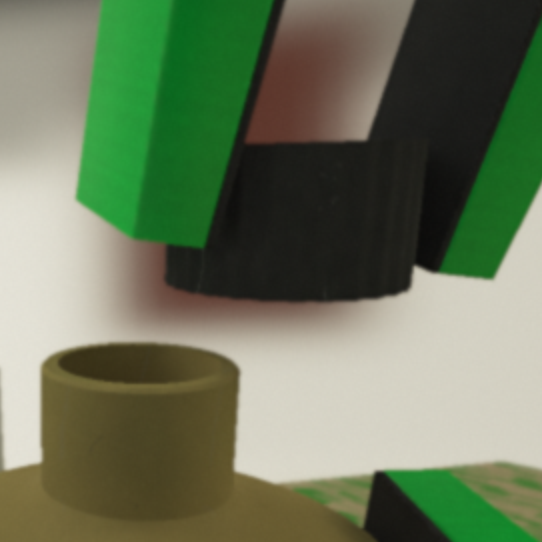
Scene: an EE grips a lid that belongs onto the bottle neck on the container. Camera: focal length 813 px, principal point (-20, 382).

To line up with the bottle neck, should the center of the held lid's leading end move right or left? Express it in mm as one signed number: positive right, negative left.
-14.9
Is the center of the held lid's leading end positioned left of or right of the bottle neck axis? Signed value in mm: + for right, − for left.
14.9
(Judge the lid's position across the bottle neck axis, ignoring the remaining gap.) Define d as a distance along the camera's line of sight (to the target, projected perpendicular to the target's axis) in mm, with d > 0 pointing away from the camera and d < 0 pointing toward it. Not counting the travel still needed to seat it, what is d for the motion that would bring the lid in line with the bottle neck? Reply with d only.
-10.6
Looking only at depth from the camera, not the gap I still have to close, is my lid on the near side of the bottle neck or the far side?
It's on the far side.
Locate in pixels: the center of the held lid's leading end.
(282, 282)
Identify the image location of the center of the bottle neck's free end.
(138, 362)
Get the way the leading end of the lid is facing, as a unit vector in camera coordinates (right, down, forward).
[0.03, 0.96, 0.27]
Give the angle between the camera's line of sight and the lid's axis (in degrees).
81°
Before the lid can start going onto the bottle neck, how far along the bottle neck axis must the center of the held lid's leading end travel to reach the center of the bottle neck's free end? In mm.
7.3 mm
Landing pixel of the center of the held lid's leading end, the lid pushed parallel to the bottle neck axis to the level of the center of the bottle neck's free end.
(277, 345)
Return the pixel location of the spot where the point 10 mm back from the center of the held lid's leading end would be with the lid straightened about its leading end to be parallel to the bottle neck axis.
(288, 192)
